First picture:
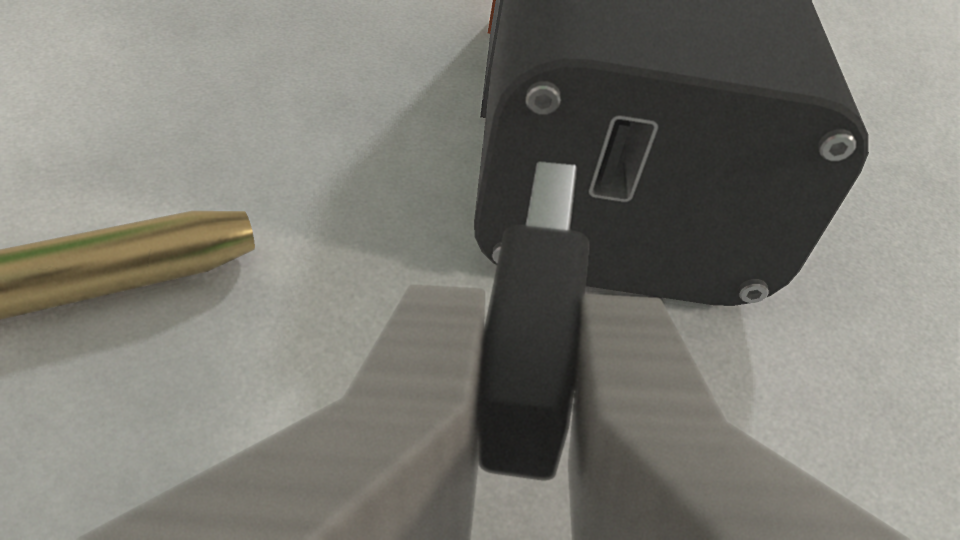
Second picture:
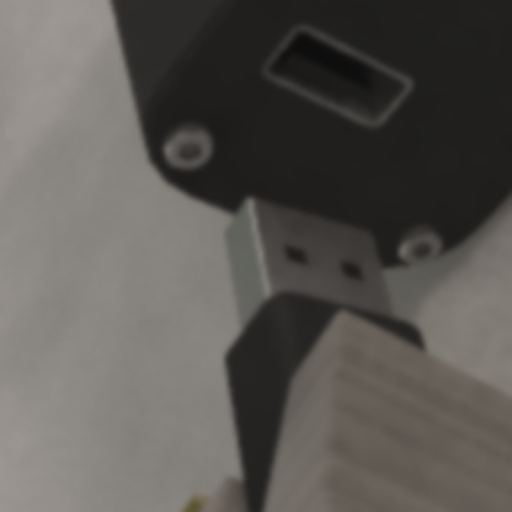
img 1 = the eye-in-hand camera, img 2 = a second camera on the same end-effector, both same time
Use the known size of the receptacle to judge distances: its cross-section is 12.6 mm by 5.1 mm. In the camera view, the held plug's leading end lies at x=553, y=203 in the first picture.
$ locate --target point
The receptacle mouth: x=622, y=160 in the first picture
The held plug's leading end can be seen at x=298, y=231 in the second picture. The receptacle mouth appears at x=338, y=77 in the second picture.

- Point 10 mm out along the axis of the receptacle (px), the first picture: x=626, y=212
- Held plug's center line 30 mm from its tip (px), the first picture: x=524, y=407
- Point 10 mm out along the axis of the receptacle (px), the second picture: x=368, y=147
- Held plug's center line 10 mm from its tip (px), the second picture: x=318, y=321
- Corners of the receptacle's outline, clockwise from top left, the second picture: x=299, y=27, x=409, y=83, x=375, y=124, x=264, y=71
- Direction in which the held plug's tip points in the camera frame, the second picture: [-0.25, -0.62, 0.74]
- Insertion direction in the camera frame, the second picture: [-0.31, -0.57, 0.76]
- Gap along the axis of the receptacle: 11.4 mm
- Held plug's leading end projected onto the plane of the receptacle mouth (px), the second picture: x=270, y=148
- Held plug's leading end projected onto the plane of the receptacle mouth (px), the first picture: x=554, y=144
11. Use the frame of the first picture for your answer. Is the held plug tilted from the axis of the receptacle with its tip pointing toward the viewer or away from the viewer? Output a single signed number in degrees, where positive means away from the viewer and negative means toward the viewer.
2
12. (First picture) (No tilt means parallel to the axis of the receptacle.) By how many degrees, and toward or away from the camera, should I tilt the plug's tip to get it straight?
2 degrees, toward the camera.
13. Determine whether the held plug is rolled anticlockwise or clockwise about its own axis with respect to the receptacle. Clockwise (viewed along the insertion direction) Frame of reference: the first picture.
Anticlockwise
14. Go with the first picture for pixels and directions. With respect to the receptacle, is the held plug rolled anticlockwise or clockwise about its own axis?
Anticlockwise
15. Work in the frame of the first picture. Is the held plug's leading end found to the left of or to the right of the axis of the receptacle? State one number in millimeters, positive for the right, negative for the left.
-8.6
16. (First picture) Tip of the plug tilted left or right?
Right
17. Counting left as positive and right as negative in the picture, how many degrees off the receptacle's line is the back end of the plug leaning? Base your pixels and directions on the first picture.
5°
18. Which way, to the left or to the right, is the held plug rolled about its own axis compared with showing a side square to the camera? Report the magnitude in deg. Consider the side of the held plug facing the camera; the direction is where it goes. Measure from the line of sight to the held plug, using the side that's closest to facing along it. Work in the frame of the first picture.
Left, 2 deg
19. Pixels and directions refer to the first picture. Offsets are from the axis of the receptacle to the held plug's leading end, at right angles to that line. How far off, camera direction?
3.2 mm too close to the camera.
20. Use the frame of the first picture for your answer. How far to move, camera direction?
3.2 mm away from the camera.
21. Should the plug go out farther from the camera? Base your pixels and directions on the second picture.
No
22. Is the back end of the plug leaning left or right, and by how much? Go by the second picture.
Left, 5°
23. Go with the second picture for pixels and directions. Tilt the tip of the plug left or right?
Left
